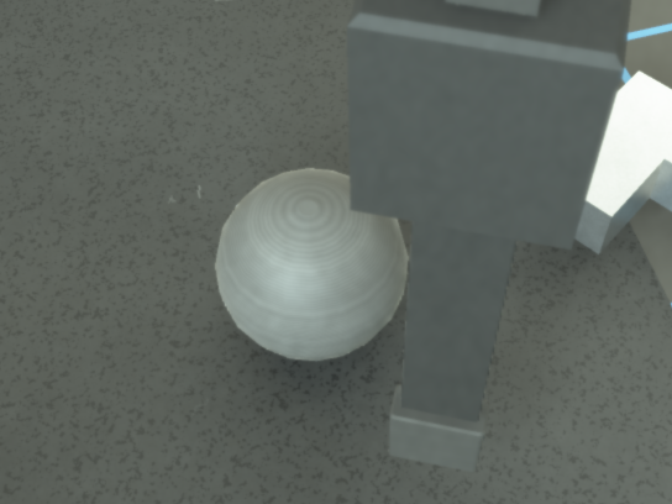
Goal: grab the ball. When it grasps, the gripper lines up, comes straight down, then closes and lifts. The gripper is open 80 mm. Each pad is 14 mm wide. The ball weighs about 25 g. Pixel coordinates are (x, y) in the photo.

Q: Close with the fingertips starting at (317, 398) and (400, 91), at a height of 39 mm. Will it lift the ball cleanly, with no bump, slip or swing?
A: No.
